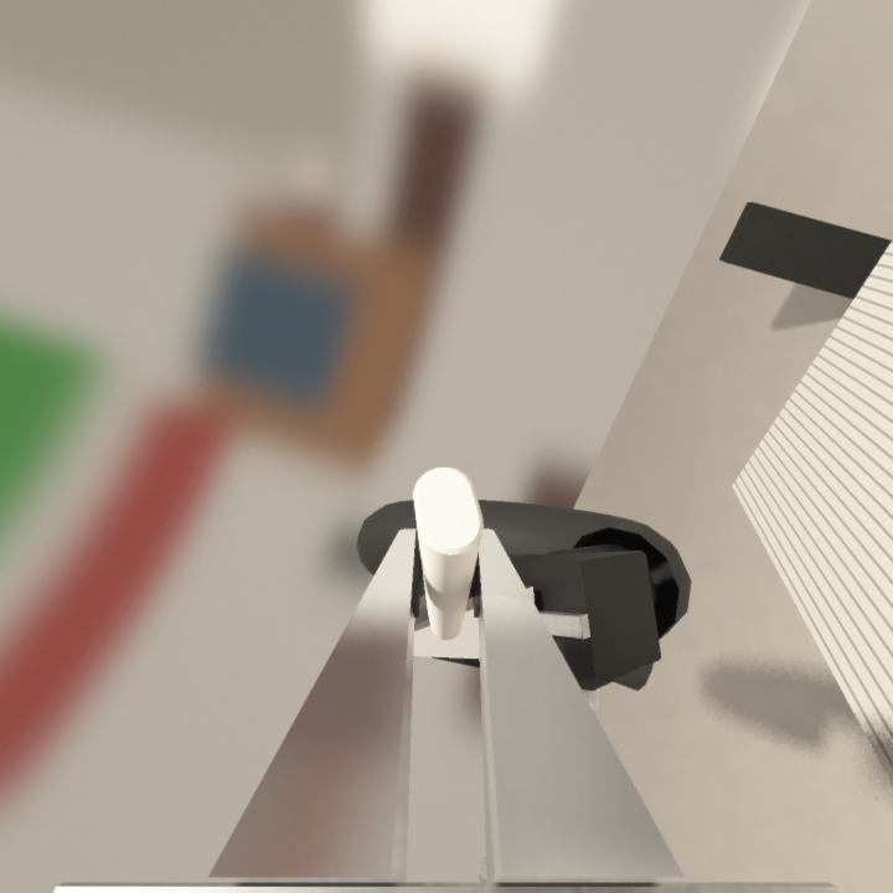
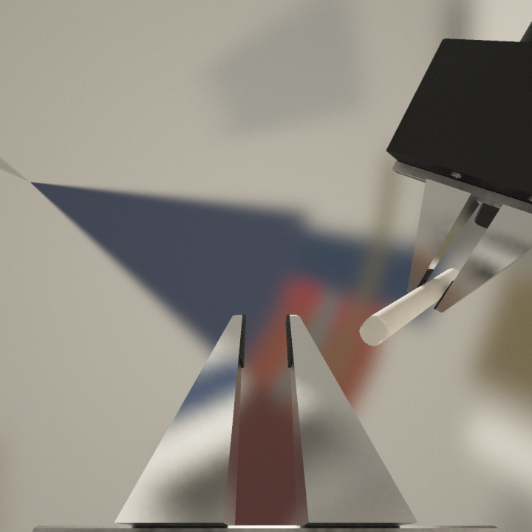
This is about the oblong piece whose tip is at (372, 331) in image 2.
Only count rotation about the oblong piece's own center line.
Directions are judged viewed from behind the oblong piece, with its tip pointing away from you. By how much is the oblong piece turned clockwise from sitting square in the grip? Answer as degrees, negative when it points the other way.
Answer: -13
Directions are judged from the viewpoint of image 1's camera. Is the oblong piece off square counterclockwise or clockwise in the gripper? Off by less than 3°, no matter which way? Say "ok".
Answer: counterclockwise
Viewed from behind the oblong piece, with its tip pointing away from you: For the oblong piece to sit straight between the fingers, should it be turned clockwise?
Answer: yes
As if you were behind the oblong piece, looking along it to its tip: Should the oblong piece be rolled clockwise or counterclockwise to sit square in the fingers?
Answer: clockwise
